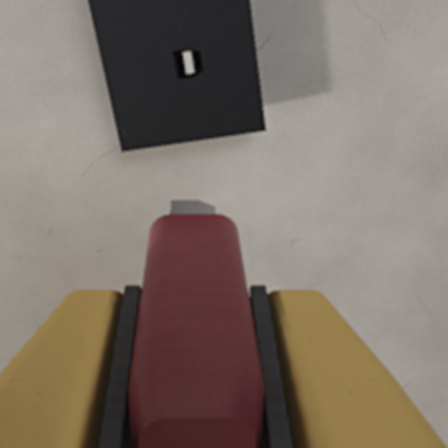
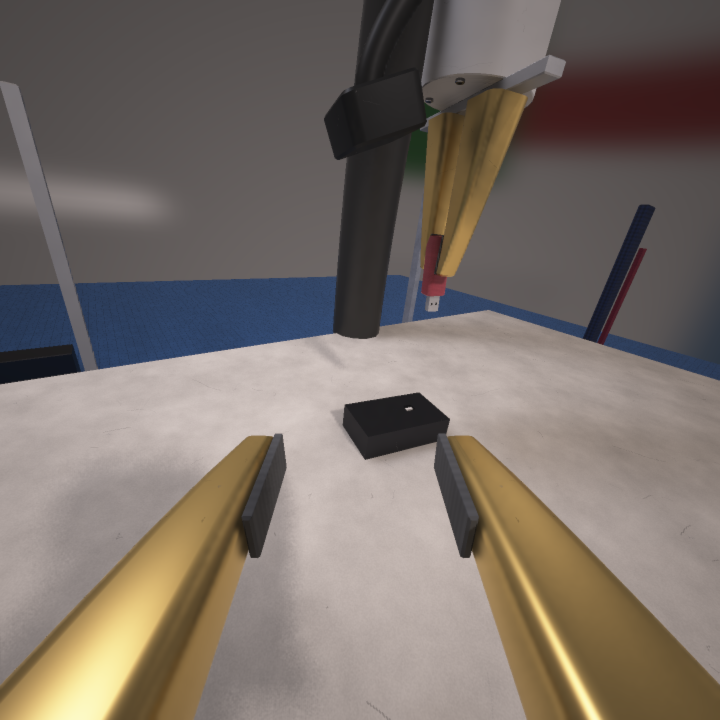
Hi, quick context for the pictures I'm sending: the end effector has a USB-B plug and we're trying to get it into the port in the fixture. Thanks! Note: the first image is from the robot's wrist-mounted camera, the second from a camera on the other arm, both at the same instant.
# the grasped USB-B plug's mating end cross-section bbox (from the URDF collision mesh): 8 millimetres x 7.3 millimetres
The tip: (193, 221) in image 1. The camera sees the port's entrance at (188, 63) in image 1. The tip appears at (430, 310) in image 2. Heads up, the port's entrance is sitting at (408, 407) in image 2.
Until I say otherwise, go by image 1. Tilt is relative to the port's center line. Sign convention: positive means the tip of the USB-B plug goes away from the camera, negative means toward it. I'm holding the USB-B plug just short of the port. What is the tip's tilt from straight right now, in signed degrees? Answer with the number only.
4
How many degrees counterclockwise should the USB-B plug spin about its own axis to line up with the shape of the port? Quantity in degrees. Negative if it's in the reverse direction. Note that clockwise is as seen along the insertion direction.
+9
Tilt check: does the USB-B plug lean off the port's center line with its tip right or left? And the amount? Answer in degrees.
0°
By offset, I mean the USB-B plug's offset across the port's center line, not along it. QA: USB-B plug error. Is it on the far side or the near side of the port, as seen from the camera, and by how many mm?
Far side, 3 mm
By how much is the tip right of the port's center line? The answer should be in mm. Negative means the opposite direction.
+1
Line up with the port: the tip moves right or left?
Left
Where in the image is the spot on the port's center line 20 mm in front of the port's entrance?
(187, 84)
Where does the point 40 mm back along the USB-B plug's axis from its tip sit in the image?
(195, 385)
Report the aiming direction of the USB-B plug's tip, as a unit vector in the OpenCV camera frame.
[-0.01, -0.32, 0.95]
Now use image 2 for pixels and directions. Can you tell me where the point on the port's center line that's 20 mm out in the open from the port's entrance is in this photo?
(412, 387)
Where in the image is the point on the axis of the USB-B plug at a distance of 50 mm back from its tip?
(439, 238)
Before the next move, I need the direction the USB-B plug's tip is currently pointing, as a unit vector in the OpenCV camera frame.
[-0.03, 0.90, 0.43]
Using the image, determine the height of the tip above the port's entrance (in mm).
85 mm
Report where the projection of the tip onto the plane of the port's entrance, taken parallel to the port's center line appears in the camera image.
(411, 406)
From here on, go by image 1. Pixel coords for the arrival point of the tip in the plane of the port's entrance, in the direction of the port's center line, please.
(193, 73)
